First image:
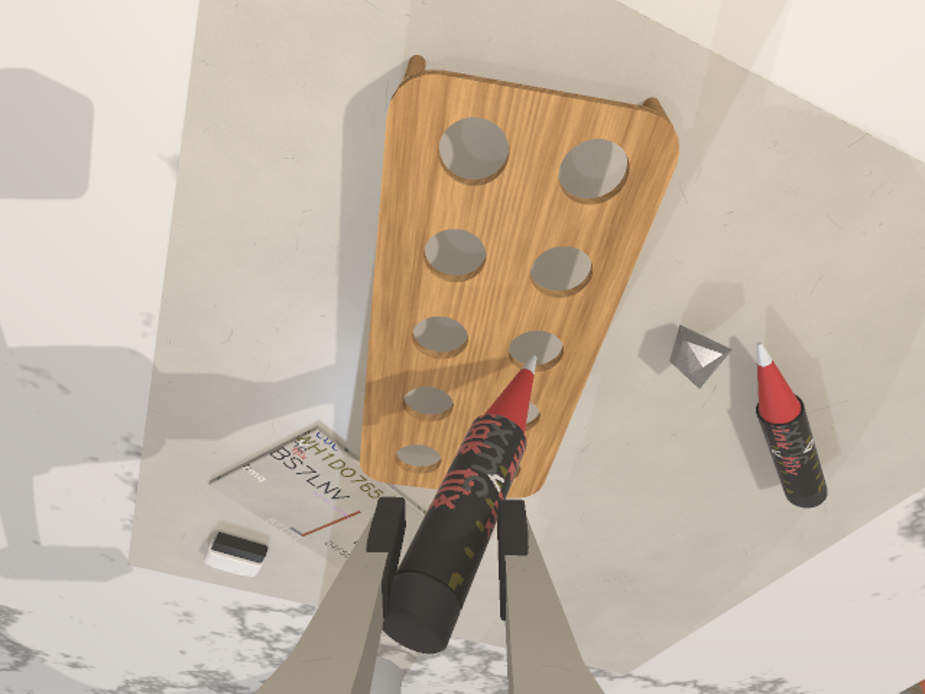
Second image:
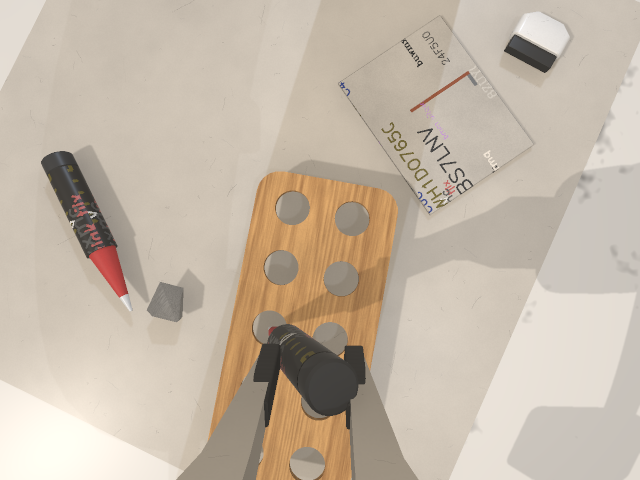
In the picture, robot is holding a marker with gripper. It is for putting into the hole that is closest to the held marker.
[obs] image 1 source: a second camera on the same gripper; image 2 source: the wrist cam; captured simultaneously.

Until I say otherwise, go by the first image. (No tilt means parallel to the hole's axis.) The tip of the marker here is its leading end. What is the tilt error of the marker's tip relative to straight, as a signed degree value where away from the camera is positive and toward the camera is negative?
+4.7°
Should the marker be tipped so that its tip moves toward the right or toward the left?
Its tip should move toward the left.
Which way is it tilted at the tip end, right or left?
right
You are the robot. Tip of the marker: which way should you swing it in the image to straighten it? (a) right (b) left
b
